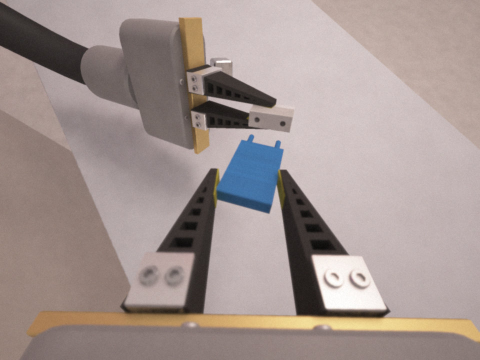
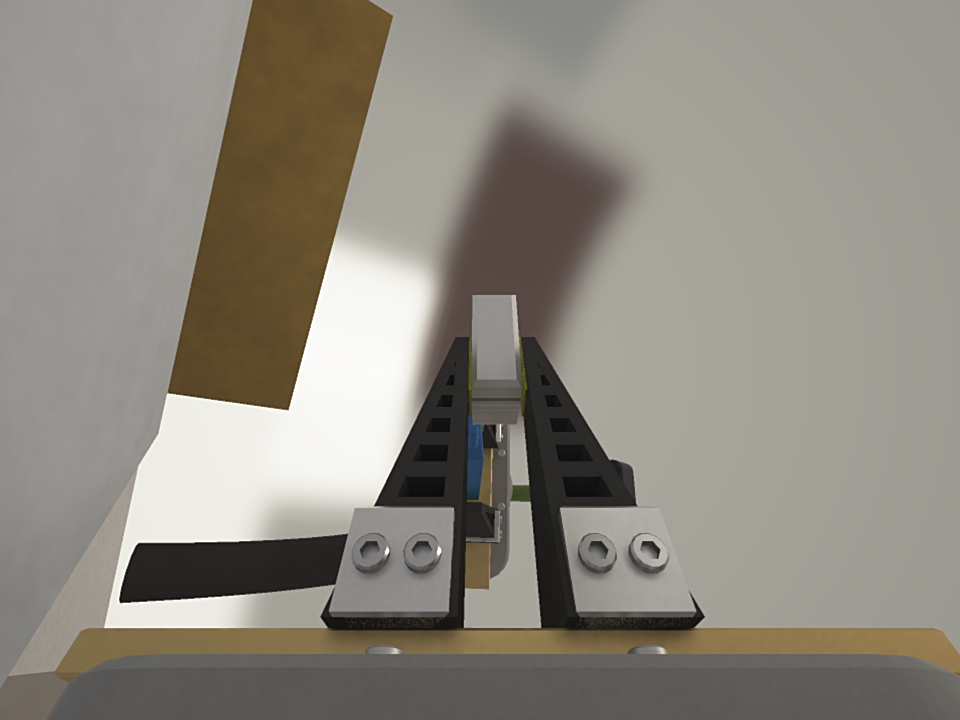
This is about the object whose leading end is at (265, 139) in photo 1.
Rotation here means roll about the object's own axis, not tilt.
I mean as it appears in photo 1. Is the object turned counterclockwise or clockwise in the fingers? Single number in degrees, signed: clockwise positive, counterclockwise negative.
5

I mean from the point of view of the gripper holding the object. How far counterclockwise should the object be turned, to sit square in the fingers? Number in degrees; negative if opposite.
5

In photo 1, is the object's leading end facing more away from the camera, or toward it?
Away

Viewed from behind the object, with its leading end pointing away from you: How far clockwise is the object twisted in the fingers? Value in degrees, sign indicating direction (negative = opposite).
5

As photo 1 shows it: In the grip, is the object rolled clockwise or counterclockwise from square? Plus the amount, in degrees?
Clockwise, 5 degrees
